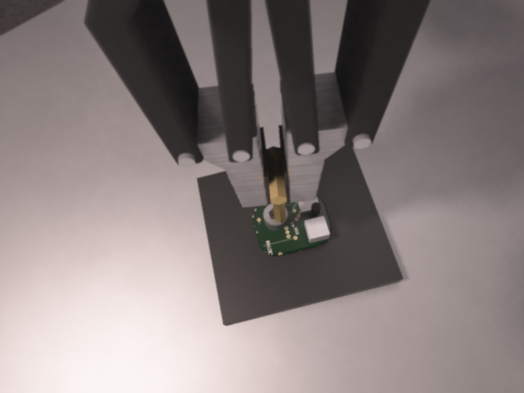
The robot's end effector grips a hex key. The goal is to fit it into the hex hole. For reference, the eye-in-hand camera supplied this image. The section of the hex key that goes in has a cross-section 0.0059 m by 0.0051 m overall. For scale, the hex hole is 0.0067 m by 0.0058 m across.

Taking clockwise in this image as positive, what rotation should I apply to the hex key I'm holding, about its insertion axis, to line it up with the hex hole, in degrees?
-9°
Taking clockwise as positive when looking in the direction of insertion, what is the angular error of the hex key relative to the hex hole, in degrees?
9°
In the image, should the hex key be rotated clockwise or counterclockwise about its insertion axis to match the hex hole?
counterclockwise
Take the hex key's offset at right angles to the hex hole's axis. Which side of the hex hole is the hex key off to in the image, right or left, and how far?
Right, 1.9 mm
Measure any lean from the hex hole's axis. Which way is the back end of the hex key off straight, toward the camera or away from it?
Away from the camera, by 6°.
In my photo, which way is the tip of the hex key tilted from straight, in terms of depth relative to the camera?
Toward the camera
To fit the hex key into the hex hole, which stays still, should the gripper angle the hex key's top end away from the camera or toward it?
Angle the top end 6 degrees toward the camera.
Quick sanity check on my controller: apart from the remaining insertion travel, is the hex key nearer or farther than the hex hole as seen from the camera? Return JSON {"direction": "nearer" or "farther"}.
{"direction": "nearer"}
